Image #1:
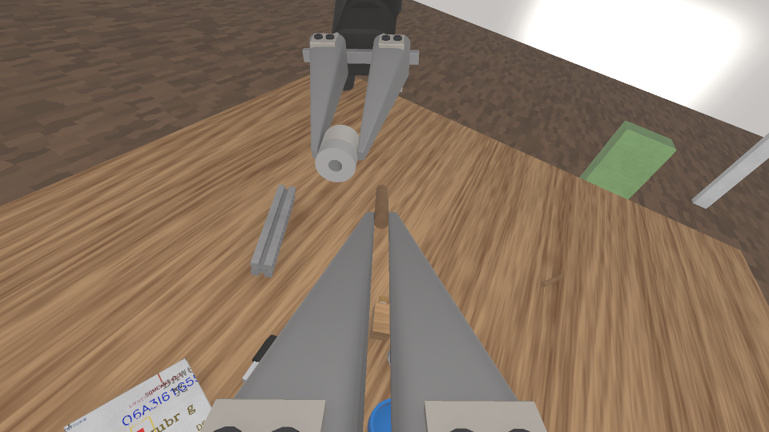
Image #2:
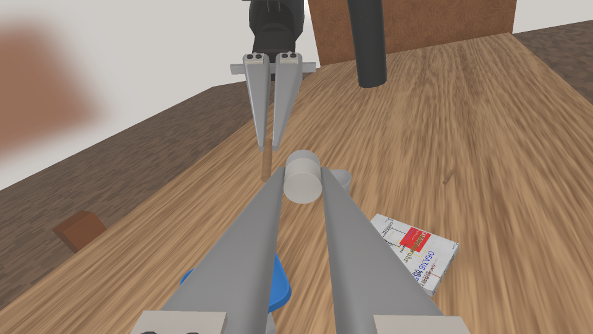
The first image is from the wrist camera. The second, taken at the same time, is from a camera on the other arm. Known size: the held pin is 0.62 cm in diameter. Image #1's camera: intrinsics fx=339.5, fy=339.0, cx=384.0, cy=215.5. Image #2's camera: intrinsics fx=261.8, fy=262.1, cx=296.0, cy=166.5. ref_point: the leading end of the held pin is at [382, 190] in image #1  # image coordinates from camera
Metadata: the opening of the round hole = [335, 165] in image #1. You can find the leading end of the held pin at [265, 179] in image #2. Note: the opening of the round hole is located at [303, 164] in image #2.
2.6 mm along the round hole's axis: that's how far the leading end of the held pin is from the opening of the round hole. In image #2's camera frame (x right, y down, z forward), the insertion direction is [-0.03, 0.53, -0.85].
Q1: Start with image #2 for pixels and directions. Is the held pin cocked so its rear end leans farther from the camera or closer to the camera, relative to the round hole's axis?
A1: closer
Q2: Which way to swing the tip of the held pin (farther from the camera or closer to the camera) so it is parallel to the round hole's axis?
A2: closer
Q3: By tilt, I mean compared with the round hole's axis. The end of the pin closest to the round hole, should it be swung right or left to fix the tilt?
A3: It should be swung left.
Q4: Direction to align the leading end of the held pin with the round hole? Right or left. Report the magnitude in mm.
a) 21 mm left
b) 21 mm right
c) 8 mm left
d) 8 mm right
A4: b
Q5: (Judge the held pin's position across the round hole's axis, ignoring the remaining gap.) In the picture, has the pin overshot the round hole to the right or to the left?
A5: It has overshot to the left.
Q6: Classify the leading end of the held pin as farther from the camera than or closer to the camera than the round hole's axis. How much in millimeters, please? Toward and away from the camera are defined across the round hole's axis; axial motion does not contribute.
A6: 16 mm farther
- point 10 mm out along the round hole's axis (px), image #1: [331, 177]
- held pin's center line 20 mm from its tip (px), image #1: [381, 206]
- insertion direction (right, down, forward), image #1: [0.06, -0.67, 0.74]
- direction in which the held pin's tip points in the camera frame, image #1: [0.00, -0.44, 0.90]
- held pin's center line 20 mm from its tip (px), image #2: [267, 156]
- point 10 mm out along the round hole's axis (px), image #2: [303, 156]
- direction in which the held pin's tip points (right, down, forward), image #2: [0.03, 0.74, -0.67]
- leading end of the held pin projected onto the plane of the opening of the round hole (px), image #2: [265, 181]
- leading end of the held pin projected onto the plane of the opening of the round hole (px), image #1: [382, 187]
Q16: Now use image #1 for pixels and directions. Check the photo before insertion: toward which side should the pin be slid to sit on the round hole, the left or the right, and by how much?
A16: The left, 25 mm
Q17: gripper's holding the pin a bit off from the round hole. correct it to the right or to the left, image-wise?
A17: to the left
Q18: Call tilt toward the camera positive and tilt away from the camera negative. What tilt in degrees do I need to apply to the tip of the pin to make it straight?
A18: +16°
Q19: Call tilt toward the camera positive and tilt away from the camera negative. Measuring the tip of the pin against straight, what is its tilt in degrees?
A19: -16°
